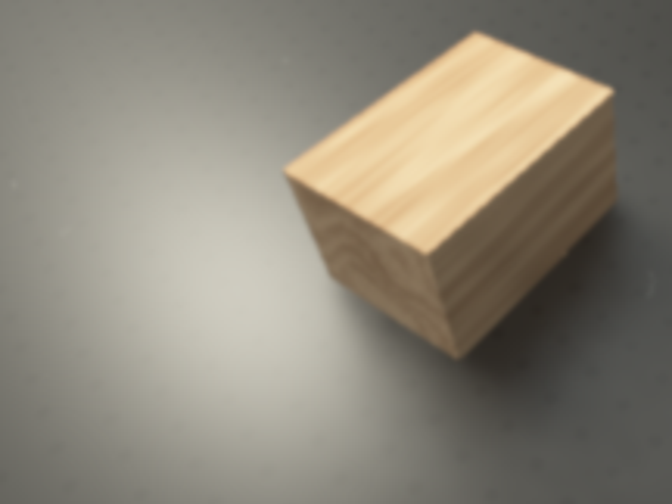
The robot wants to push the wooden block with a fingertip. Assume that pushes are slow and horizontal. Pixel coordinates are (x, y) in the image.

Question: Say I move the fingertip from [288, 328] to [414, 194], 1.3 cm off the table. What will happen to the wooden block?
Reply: It slides, and turns clockwise by about 30° (seen from above).
